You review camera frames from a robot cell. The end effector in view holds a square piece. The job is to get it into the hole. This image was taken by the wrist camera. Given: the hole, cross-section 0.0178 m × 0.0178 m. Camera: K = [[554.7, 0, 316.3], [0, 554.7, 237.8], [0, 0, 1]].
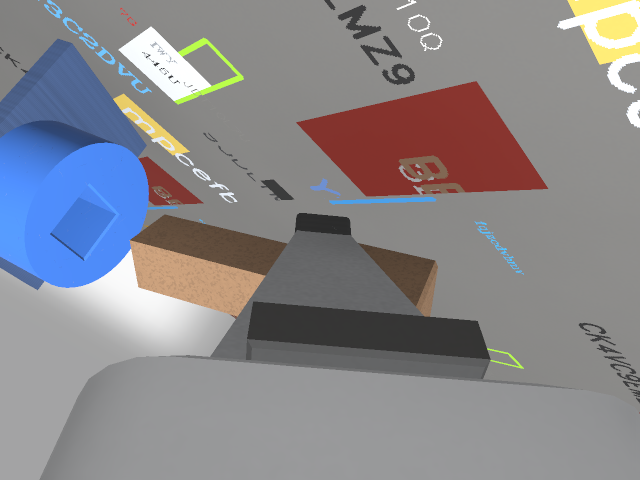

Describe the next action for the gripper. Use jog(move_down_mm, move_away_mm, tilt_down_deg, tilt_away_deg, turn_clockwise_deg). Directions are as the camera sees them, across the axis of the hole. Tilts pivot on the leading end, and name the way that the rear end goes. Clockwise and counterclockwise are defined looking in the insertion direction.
jog(1.0, 6.3, 9, -1, -32)
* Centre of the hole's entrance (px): (87, 223)
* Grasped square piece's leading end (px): (151, 250)
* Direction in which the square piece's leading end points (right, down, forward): [-0.92, -0.21, 0.32]
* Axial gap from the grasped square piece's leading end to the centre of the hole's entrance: 30.7 mm
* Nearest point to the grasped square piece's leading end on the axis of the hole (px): (161, 259)
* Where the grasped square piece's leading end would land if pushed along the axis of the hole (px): (75, 214)
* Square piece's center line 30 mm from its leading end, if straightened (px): (237, 290)
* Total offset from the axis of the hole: 6.4 mm
